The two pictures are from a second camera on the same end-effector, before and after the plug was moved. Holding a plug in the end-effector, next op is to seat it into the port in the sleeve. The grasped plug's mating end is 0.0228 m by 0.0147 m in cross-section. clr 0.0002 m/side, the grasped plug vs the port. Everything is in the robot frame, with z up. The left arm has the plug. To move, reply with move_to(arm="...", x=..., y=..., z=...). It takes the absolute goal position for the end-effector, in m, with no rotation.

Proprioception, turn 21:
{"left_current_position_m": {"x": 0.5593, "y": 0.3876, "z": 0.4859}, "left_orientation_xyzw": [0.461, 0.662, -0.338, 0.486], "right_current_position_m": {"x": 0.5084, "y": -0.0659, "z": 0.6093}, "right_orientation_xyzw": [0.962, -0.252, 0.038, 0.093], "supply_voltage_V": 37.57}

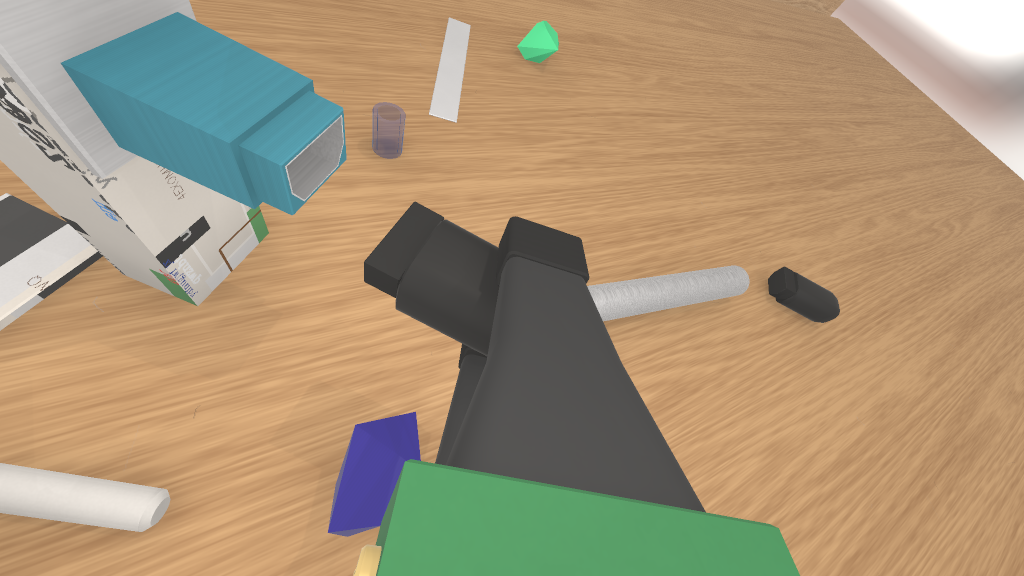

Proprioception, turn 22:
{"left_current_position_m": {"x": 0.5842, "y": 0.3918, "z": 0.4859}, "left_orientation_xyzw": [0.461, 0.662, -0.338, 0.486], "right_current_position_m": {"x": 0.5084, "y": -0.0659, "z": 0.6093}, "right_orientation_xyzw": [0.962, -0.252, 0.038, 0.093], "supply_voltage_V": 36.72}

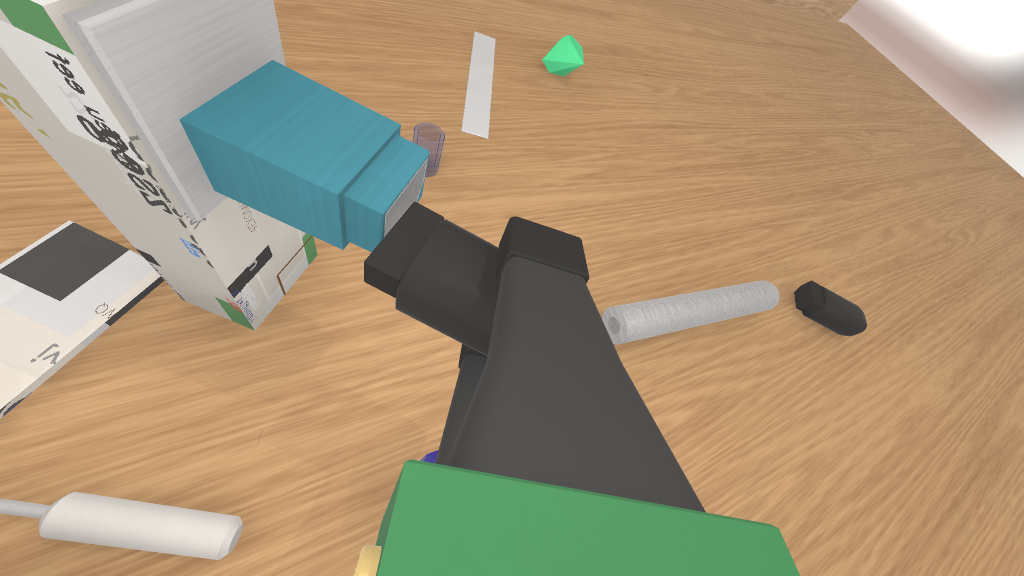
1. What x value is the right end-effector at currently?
0.5084 m
